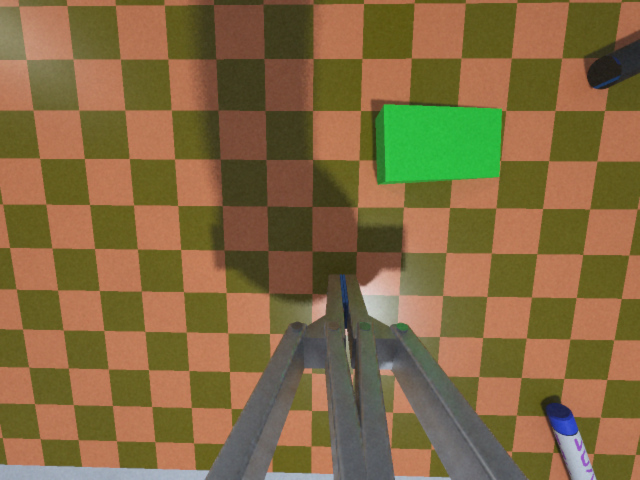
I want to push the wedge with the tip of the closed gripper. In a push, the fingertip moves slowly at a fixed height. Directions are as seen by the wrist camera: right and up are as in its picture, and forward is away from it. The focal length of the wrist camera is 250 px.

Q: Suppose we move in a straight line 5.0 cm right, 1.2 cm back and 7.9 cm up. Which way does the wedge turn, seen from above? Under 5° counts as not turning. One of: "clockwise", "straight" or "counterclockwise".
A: straight

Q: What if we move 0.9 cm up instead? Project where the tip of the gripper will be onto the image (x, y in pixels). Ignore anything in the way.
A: (341, 271)

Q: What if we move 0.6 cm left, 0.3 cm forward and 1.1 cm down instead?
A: (331, 304)
